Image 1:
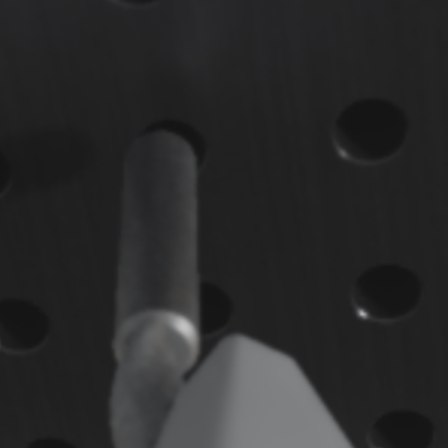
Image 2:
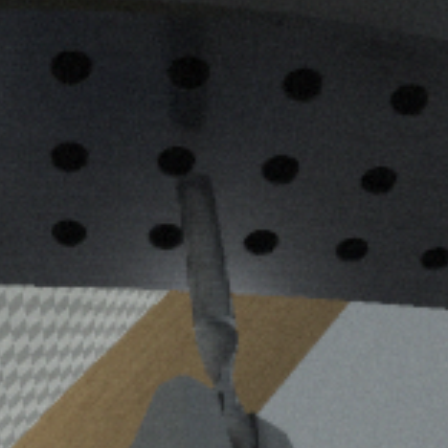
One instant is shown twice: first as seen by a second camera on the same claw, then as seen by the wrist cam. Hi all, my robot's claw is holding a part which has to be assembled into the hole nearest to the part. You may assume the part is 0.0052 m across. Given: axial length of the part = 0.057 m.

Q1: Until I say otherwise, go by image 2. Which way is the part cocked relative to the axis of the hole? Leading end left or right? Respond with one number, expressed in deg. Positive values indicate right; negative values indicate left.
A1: -4
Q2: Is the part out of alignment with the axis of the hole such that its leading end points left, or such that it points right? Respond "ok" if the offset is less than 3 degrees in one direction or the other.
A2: Left
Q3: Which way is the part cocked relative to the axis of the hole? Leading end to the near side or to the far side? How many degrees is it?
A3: Near side, 4 degrees
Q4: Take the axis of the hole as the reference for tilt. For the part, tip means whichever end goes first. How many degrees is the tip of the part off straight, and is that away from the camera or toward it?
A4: 4°, toward the camera
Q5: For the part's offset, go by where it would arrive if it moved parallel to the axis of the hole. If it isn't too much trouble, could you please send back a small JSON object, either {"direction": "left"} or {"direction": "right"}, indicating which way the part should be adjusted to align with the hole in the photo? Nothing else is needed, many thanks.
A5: {"direction": "left"}
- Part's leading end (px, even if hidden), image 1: (160,159)
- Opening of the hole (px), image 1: (169,152)
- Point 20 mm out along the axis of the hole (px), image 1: (152,307)
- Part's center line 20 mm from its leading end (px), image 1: (157,302)
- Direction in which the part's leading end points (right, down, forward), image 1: [0.01, -0.51, 0.86]
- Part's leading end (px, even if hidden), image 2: (193,183)
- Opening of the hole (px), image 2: (176,162)
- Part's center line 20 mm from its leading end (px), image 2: (210,294)
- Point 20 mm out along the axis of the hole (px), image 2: (180,259)
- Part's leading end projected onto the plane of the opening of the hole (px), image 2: (192,162)
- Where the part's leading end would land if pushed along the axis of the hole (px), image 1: (164,127)
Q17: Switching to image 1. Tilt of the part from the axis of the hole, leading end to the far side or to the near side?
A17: Far side
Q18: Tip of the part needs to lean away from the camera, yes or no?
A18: No
